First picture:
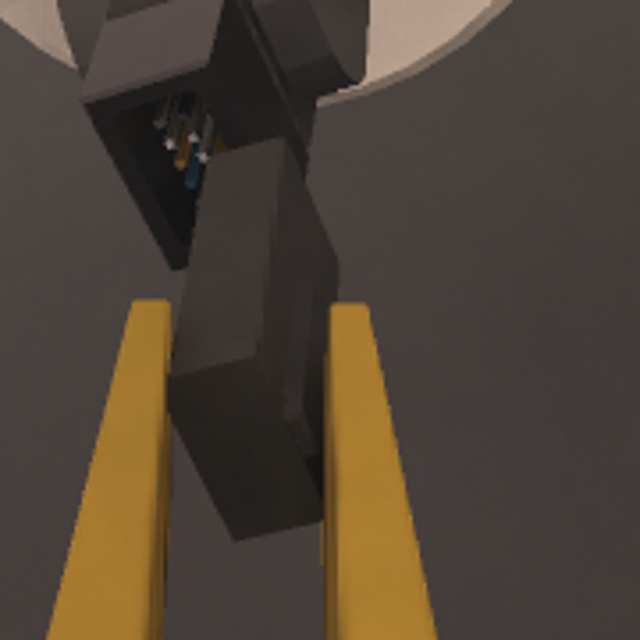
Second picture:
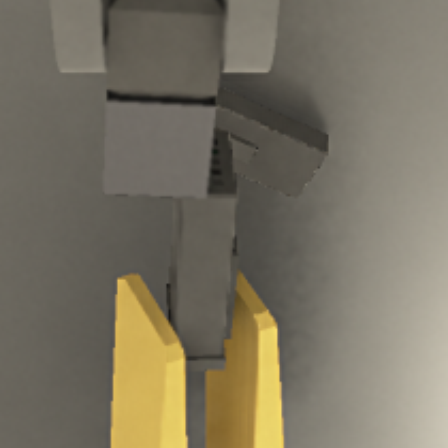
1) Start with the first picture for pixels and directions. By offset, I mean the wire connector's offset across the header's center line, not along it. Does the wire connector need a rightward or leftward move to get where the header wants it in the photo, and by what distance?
Leftward, 7.1 mm

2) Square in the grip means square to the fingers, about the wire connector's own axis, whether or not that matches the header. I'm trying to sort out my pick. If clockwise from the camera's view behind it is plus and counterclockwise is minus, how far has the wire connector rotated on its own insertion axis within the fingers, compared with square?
-22°

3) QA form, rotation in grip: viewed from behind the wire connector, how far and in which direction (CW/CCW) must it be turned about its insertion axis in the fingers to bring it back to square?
22° CW

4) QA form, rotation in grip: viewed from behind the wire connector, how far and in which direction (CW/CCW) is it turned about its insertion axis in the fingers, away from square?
22° CCW

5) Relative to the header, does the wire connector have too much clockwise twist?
Yes.
